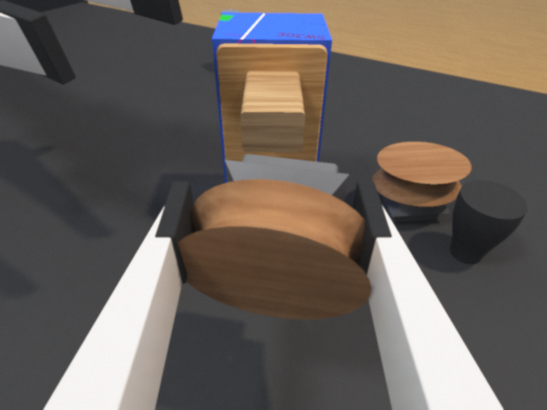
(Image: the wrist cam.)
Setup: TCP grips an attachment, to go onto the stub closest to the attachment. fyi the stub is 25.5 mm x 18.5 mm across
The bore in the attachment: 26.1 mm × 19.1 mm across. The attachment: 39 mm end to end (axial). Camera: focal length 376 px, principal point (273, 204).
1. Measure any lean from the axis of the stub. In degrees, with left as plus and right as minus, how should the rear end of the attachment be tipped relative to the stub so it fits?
-11°
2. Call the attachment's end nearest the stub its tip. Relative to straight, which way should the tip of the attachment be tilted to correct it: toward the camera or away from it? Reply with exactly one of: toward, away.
away
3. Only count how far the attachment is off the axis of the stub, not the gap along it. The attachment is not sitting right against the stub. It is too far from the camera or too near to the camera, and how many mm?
Too far from the camera, by 5.2 mm.
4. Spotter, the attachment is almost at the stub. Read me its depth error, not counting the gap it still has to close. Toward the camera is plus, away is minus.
-5.2 mm
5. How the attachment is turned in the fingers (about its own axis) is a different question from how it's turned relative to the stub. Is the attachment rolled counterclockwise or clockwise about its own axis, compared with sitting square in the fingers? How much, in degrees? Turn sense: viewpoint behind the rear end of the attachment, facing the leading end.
Counterclockwise, 1°
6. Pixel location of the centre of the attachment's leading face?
(289, 185)
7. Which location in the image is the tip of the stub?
(272, 132)
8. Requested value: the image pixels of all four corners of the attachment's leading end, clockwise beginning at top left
(243, 152), (338, 163), (330, 214), (247, 203)
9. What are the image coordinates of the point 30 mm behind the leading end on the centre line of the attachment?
(274, 252)
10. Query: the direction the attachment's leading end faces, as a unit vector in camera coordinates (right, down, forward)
[0.18, -0.72, 0.67]
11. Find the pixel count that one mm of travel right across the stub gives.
2.5
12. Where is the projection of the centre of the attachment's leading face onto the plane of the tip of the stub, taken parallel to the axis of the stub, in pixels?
(287, 143)
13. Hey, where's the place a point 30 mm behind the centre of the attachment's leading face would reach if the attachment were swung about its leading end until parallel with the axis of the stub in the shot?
(292, 247)
